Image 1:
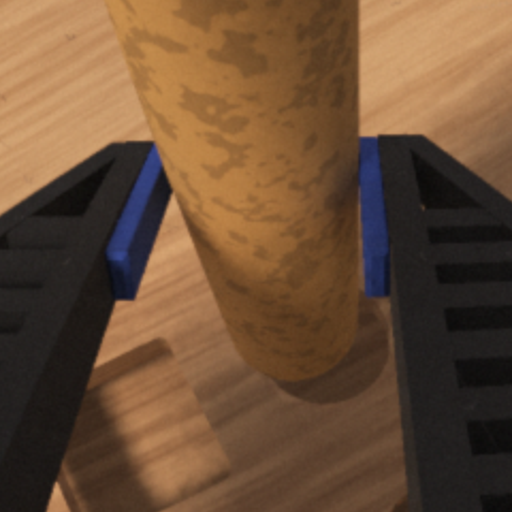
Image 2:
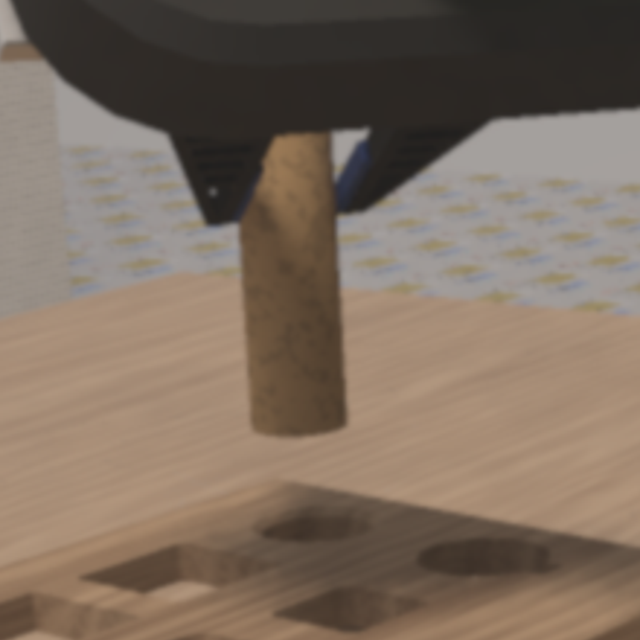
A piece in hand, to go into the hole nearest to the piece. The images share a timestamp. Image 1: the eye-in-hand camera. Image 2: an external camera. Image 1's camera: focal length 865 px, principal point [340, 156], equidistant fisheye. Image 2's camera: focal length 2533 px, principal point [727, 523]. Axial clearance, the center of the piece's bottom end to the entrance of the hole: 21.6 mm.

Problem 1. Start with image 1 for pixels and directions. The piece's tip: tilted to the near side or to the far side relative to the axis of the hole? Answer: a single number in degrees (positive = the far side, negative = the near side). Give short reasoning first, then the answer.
If it were straight, the piece would be seen about 20° from end-on
It's seen about 20° from end-on
Its top leans 20 - 20 = 0°
Answer: 0
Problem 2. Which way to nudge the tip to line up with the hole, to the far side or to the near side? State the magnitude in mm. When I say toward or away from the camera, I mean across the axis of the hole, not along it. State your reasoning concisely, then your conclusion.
Image 1: tip at [292, 318], hole at [324, 337]
Image 2: tip at [299, 425], hole at [317, 523]
Let g be the gap along the axis, d the offset away from image 1's camera, and s the offset to the right in image 1
s ≈ -4.5 mm
In image 1 it looks 3.1 mm out along the axis: 0.33 g + 0.94 d + 0.04 s = 3.1
In image 2 it looks 19.3 mm out along the axis: 0.96 g + 0.25 d + 0.12 s = 19.3
Solving: g = 21.7 mm, d = -4.1 mm
Answer: 4.1 mm to the far side
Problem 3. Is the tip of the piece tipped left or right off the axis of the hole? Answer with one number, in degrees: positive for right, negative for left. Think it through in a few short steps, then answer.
Tip at [292, 318]
50 mm back along its center line: [258, 131]
If it were straight, that would be at [258, 131]
The difference has a component of 0.0 px right
At about 10.79 px/mm, that's 0.0 / 10.79 = 0.0 mm
Its top leans asin(0.0 / 50) = 0° that way
Answer: 0
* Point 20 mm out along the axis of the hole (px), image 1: [320, 293]
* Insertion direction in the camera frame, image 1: [0.02, 0.51, 0.86]
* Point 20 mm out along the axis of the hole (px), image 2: [311, 426]
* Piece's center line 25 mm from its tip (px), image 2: [292, 299]
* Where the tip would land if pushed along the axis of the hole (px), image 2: [305, 531]
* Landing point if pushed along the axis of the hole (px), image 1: [301, 362]
